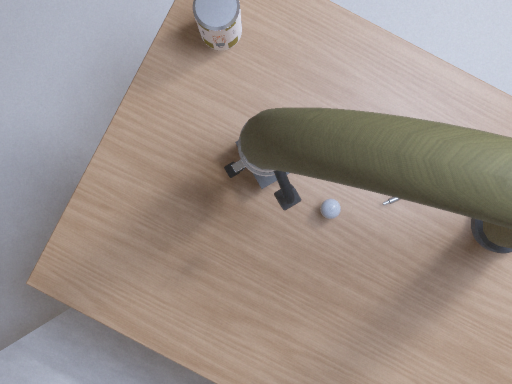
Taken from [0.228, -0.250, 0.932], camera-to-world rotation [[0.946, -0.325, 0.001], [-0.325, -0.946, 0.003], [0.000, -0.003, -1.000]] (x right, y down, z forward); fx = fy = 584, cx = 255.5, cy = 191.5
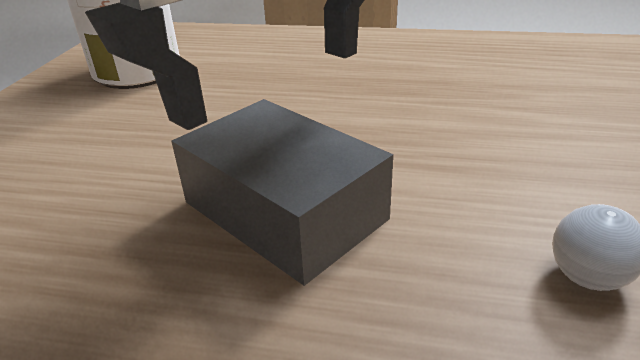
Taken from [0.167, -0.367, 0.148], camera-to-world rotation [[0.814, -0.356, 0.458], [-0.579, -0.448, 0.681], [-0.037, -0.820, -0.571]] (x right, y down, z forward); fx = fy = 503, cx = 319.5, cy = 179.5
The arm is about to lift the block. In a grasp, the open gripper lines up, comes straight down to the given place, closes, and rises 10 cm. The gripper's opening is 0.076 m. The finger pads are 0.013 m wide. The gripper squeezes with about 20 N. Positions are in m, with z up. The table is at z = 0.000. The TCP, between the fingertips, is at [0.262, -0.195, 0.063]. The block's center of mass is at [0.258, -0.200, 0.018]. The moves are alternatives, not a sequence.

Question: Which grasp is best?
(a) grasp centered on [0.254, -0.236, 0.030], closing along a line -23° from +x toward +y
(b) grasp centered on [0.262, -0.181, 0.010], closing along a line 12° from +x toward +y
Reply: (b)

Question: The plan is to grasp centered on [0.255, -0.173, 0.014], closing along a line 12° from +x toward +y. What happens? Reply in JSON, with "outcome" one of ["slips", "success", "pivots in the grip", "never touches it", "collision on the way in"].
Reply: {"outcome": "success"}

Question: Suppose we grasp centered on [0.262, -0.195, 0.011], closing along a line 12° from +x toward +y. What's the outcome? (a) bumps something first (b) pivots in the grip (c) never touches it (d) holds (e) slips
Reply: d

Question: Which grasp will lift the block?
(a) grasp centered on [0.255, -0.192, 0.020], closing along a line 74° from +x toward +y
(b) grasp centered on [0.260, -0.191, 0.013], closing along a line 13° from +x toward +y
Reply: (b)

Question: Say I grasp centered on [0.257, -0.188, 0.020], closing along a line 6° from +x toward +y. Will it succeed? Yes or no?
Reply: Yes

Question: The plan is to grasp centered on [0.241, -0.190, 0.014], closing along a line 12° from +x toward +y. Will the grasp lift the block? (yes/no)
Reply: no

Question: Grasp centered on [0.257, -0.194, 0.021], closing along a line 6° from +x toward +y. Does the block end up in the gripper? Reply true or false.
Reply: true

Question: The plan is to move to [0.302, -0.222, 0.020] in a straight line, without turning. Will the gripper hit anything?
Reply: Yes.

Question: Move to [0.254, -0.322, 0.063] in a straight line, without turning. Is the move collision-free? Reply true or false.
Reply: true

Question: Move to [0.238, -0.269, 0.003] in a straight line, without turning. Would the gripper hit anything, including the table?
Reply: Yes
